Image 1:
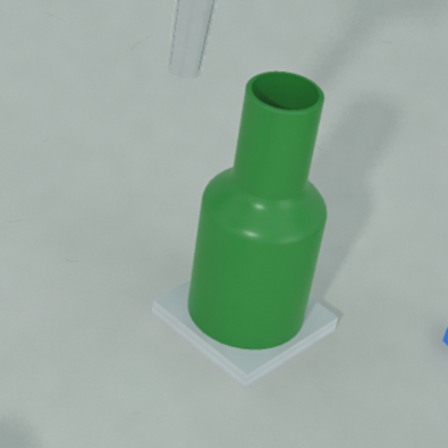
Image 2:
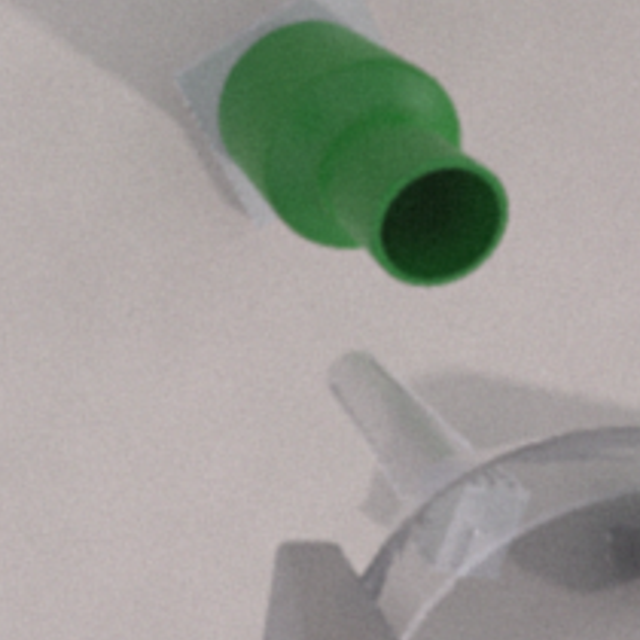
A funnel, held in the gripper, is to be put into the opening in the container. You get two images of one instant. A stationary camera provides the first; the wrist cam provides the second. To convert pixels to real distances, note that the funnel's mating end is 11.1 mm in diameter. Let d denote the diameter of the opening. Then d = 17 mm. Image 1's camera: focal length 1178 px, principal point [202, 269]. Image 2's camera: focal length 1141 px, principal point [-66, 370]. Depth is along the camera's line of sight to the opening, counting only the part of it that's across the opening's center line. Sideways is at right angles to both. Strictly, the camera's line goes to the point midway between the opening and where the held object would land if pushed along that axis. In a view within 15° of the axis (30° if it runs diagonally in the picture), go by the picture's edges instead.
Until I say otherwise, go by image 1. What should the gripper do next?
Tilt the funnel's back end 2.9° left, pivoting on its tip. Move the funnel 25.4 mm right. Then push it straight in.

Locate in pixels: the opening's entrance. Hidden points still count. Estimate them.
[285, 91]

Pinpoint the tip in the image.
[184, 68]

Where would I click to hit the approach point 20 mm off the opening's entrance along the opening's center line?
[298, 18]

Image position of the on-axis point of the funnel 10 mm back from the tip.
[190, 32]

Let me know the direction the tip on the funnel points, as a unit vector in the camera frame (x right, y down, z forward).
[-0.16, 0.75, 0.64]

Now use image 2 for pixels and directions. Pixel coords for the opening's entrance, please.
[440, 224]

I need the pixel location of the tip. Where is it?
[355, 377]

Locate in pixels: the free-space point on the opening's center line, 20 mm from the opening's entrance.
[499, 276]

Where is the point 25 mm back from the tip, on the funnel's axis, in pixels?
[420, 453]

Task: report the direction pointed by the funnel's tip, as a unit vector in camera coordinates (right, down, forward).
[0.00, -0.40, 0.92]

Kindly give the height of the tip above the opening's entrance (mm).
1.2

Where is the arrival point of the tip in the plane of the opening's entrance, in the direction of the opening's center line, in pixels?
[353, 373]

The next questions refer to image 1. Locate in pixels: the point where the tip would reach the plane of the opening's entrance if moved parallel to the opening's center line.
[183, 72]

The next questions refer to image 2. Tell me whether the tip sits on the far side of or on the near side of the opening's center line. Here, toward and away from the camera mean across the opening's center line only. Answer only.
far side

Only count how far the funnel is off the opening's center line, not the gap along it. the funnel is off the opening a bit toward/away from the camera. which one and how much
away, 10.8 mm
